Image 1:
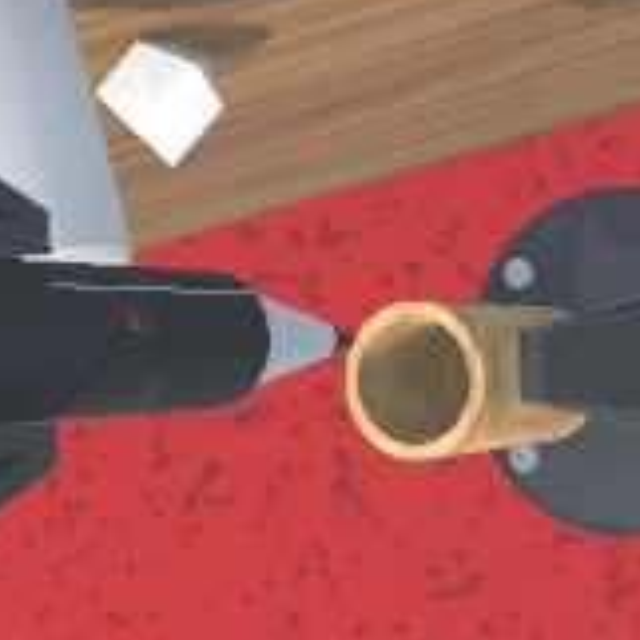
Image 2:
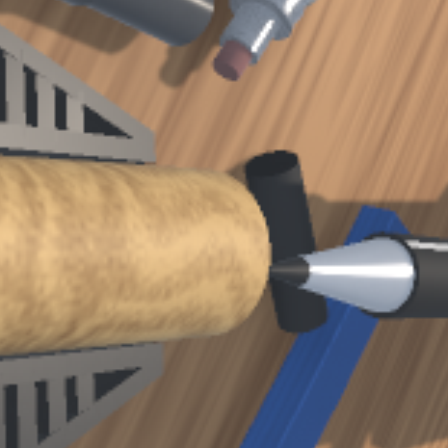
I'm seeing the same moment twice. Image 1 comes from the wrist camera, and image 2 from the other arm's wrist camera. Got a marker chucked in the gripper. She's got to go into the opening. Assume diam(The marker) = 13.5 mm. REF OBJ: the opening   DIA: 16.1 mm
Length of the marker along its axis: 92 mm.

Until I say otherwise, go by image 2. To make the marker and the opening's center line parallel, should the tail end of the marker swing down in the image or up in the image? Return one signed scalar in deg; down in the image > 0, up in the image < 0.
-2.6
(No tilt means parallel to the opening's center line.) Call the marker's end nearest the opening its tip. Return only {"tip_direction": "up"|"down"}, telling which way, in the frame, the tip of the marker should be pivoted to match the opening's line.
{"tip_direction": "down"}
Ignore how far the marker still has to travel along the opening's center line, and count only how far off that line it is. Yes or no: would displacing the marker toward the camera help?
Yes
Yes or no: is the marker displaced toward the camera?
No
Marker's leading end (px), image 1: (351, 339)
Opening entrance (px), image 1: (412, 380)
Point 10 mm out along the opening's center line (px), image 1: (375, 382)
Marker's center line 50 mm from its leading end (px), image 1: (91, 340)
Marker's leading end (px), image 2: (266, 270)
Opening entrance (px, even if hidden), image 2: (202, 252)
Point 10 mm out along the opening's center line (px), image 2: (253, 252)
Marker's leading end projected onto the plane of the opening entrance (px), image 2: (170, 273)
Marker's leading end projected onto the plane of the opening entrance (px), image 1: (427, 339)
